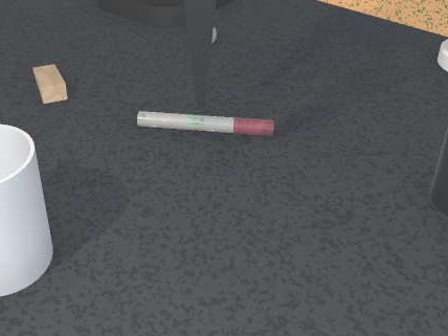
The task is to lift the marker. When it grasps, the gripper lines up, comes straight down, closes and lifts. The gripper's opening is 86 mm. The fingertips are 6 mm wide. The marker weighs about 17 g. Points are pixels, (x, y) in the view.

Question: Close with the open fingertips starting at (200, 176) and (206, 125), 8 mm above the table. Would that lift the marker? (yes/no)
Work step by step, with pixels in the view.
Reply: Way in: a finger hits the marker at (203, 117).
Answer: no
